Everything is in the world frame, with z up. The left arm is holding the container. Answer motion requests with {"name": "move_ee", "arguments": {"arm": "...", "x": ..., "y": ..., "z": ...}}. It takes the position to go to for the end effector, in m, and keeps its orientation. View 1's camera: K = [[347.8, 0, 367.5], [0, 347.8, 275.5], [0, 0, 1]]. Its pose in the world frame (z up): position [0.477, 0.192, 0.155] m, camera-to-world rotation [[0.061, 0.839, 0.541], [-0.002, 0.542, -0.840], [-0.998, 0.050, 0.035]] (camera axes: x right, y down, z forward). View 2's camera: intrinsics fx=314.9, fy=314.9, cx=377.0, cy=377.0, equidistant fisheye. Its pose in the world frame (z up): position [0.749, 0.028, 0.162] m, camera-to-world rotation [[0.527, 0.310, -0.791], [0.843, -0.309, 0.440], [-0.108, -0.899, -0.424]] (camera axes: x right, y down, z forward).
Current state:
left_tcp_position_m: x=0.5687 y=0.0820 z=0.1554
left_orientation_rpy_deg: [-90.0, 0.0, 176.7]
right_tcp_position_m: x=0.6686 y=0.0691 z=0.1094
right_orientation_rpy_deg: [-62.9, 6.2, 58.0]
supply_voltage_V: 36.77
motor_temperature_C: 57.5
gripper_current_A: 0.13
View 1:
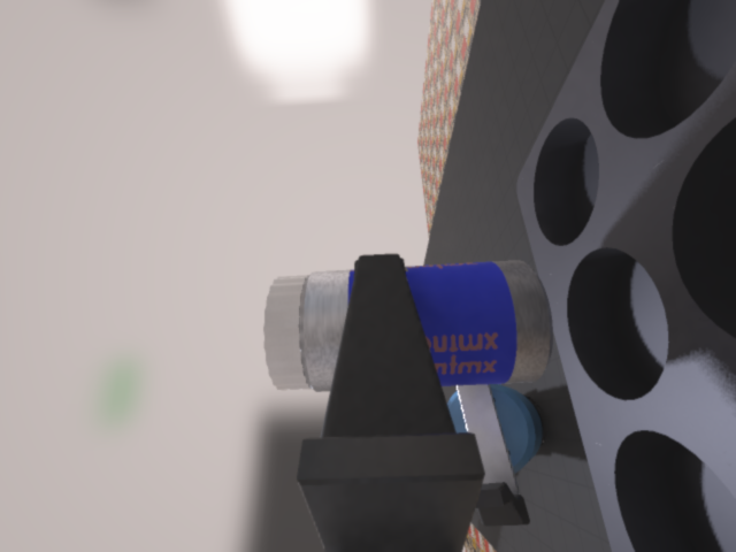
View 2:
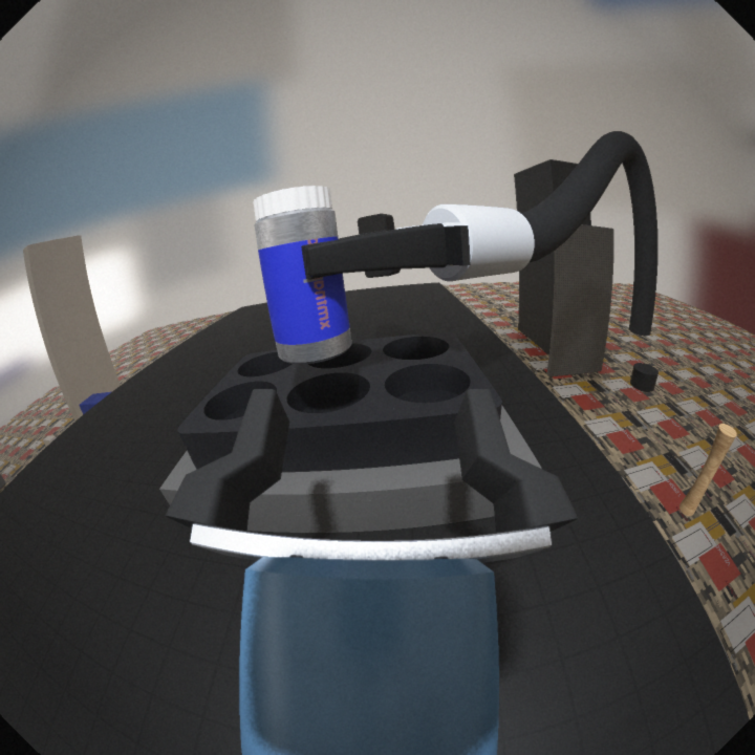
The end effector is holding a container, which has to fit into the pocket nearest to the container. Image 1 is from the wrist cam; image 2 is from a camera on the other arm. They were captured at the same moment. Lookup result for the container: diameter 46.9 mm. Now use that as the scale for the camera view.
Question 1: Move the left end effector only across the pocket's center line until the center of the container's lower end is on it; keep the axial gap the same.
{"name": "move_ee", "arguments": {"arm": "left", "x": 0.5690, "y": 0.0850, "z": 0.1554}}
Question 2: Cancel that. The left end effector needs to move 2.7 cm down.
{"name": "move_ee", "arguments": {"arm": "left", "x": 0.5687, "y": 0.0820, "z": 0.1284}}
